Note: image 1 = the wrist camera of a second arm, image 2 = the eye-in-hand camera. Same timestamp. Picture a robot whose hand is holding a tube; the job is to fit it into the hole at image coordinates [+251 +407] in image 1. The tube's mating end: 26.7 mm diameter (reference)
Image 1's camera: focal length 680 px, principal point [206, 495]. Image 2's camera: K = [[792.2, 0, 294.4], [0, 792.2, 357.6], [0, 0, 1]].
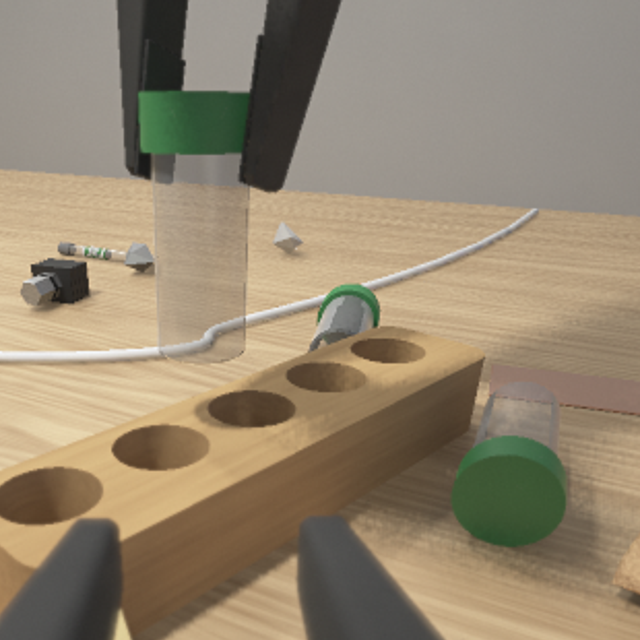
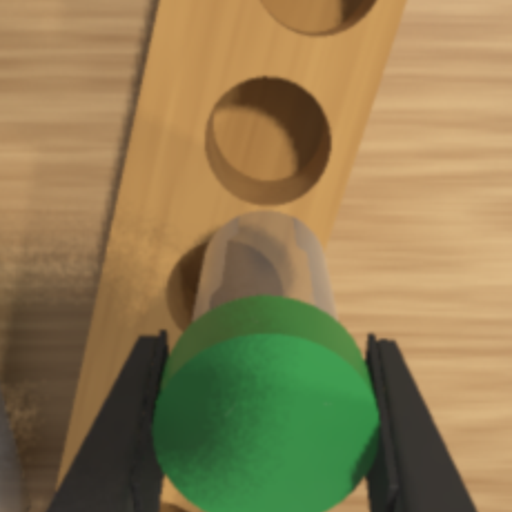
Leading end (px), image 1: [201, 351]
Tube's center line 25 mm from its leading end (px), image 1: [201, 267]
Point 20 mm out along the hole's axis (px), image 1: [253, 350]
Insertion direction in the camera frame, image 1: [0.01, 0.85, 0.53]
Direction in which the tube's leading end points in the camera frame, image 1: [0.00, 0.87, 0.49]
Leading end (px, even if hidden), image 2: [265, 268]
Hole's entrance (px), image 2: [224, 296]
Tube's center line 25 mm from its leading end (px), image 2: [265, 313]
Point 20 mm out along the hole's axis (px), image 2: [220, 326]
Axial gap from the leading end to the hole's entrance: 2.2 cm
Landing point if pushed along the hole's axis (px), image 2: [266, 240]
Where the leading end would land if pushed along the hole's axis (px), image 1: [202, 417]

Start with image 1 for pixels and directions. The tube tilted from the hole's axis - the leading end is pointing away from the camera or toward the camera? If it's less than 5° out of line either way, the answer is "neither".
neither

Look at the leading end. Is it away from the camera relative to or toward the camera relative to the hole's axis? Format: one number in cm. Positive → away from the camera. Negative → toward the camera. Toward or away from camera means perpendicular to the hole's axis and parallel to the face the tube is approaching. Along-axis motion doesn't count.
-0.8

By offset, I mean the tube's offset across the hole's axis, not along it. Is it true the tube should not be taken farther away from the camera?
No

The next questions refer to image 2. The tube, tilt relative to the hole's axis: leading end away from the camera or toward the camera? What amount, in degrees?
2° toward

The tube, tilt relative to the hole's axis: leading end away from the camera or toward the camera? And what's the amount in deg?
2° toward
